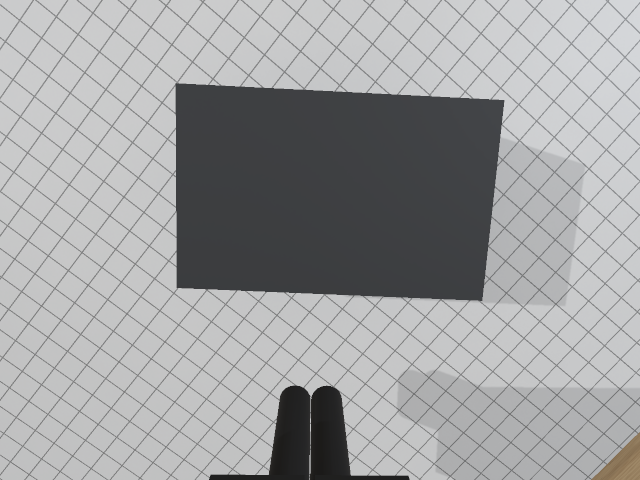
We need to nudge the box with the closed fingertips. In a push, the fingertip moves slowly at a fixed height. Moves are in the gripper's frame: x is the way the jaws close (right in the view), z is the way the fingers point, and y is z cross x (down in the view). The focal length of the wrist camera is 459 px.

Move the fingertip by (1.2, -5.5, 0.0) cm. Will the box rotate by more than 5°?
Yes.

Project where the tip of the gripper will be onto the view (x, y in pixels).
(357, 234)

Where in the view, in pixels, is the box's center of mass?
(331, 190)
